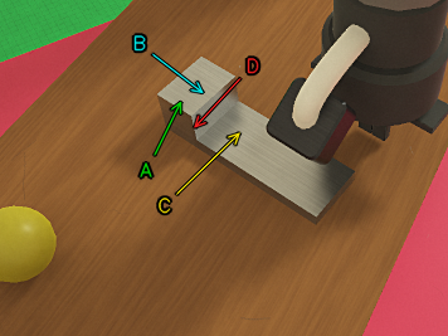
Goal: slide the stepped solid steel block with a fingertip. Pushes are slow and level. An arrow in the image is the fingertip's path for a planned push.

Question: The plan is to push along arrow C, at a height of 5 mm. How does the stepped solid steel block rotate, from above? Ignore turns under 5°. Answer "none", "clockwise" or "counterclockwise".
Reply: none
